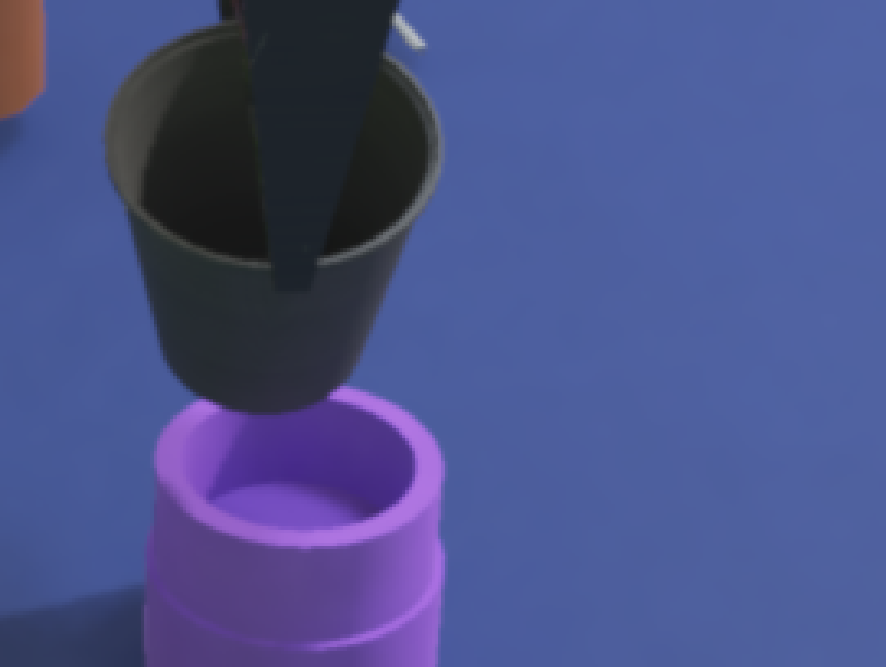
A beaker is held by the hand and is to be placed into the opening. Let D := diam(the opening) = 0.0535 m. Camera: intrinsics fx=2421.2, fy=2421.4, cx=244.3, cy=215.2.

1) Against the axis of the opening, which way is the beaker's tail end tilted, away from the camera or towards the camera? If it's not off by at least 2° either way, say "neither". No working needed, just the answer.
Towards

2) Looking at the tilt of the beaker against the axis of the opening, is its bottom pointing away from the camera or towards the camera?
Away

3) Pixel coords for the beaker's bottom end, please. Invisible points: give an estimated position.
[261, 332]

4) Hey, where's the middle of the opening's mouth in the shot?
[299, 459]

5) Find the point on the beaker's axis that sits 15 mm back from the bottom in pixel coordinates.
[263, 288]

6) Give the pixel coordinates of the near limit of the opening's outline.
[297, 530]

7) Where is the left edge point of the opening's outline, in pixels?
[181, 454]

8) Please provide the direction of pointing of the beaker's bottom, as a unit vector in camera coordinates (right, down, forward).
[-0.03, 0.65, 0.75]

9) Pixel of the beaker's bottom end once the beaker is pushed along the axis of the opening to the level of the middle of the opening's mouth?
[256, 459]

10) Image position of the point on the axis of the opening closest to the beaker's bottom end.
[304, 333]

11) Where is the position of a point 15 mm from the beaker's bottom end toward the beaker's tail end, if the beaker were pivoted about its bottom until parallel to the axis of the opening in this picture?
[263, 273]
